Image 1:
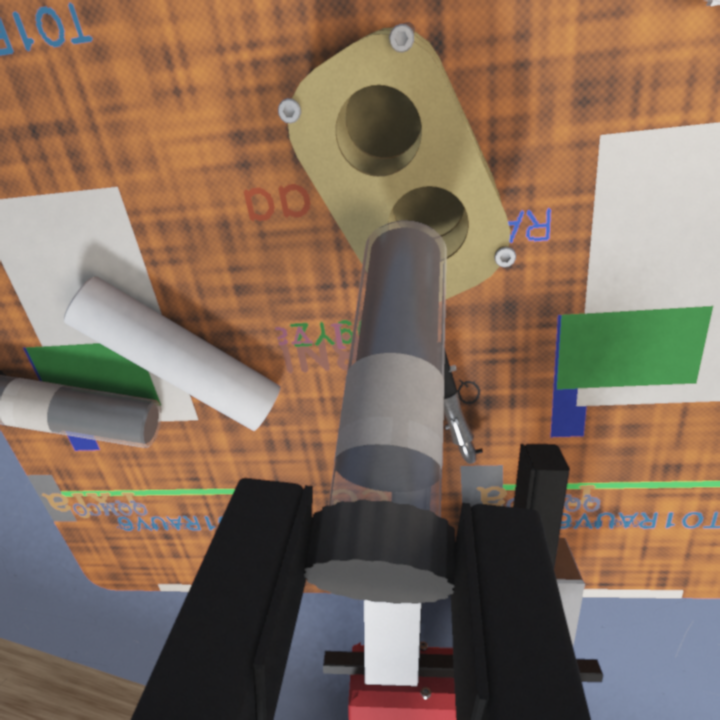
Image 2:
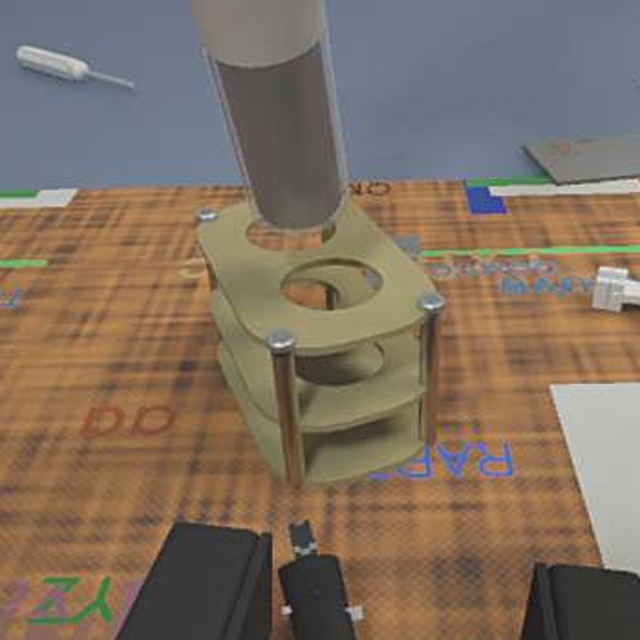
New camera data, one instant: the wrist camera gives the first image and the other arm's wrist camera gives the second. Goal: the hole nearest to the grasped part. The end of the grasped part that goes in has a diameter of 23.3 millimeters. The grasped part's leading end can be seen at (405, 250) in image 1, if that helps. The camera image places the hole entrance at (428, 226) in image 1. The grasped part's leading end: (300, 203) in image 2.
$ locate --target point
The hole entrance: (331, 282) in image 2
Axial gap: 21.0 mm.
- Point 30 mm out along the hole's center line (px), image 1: (427, 263)
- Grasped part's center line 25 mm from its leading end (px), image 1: (400, 316)
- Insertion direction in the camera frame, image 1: [0.11, -0.53, 0.84]
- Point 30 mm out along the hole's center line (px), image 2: (324, 166)
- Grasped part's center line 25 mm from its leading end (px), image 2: (281, 116)
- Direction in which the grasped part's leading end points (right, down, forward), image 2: [0.08, 0.53, 0.84]
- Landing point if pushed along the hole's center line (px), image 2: (306, 281)
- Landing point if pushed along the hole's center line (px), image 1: (408, 225)
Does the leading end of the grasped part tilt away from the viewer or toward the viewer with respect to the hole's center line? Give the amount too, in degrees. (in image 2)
21 degrees away
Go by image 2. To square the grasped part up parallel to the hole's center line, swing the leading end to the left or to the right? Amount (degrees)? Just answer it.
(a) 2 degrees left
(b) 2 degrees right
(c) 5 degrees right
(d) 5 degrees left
d
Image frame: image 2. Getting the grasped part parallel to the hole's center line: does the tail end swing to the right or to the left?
Right
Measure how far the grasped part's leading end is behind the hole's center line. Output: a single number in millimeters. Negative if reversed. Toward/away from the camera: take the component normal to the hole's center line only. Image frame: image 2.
1.4
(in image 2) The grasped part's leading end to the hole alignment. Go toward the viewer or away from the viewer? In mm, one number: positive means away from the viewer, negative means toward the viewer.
-1.4
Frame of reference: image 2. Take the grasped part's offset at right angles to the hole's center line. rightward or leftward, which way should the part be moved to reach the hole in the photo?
rightward
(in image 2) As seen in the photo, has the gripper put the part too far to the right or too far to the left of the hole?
It has put it too far to the left.
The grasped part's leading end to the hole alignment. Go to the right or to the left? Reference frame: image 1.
Right
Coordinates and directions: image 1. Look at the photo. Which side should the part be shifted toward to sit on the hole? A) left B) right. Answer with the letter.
B
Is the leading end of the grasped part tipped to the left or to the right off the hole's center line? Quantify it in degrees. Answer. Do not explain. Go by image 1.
0 degrees
